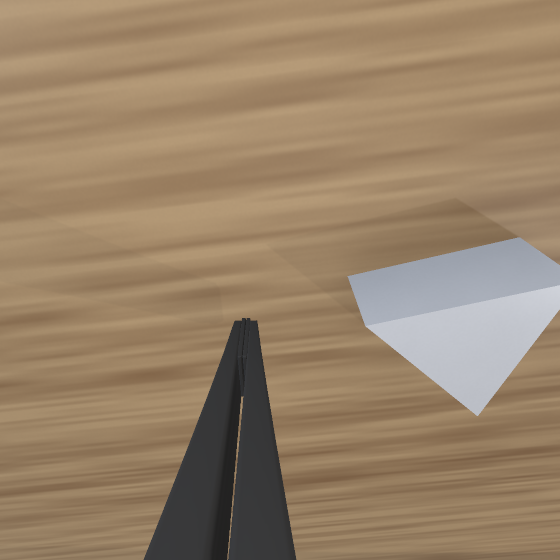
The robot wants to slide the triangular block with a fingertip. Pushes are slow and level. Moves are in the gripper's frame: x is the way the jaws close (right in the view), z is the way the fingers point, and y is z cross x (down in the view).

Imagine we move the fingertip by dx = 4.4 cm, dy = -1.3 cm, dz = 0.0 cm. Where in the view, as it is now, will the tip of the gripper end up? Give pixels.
[388, 301]

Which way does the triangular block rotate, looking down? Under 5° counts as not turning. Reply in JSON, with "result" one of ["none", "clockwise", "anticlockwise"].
{"result": "clockwise"}
